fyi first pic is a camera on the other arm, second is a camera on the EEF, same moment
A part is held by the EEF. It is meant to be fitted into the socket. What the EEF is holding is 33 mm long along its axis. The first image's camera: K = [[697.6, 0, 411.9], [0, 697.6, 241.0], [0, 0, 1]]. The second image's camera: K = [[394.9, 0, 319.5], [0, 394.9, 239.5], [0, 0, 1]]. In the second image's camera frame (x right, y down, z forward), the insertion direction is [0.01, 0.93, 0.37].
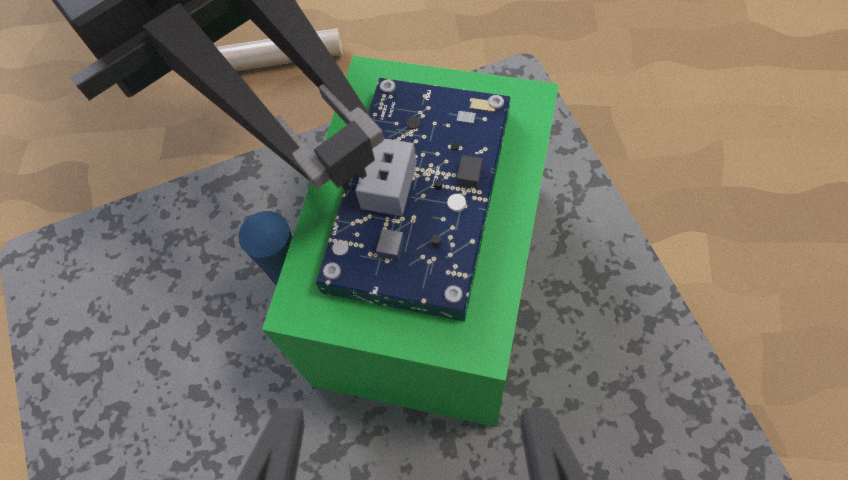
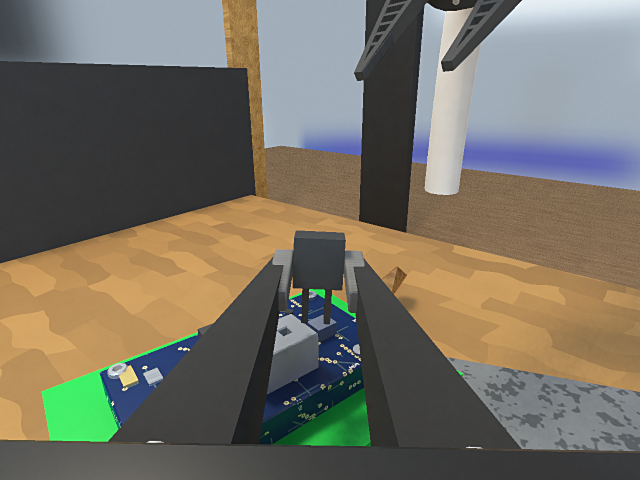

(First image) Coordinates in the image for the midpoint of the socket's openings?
(384, 166)

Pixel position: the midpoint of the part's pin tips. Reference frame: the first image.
(354, 181)

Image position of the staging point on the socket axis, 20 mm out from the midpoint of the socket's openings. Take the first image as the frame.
(378, 137)

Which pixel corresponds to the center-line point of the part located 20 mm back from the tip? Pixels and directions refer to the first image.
(346, 159)

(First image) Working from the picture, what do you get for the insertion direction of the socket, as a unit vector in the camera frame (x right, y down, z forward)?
[0.08, 0.42, 0.90]

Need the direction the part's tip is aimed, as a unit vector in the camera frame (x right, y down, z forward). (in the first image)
[0.05, 0.31, 0.95]

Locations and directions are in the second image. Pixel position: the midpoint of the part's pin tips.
(315, 322)

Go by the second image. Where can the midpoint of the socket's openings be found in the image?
(276, 334)

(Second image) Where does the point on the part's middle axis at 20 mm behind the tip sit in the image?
(318, 269)

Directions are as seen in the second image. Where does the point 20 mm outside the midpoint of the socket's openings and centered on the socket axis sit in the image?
(273, 286)

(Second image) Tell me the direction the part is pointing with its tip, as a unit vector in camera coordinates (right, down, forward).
[-0.05, 0.96, 0.27]

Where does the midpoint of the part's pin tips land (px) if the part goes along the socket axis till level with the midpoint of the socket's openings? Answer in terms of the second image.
(315, 333)

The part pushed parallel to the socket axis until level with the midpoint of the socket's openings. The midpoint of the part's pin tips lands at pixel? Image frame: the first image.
(356, 188)

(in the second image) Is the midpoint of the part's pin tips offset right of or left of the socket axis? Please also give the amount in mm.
Right, 14.4 mm

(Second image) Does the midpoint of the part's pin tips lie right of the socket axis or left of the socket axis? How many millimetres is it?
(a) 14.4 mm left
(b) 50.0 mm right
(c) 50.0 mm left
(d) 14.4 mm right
d

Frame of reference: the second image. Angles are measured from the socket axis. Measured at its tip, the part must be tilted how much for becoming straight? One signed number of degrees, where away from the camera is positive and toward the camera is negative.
+6°

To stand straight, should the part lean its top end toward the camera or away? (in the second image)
toward

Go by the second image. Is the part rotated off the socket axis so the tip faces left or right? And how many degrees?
Left, 4°

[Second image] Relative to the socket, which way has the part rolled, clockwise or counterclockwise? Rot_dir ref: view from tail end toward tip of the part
Clockwise

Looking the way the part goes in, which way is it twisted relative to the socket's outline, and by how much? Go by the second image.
Clockwise, 38°
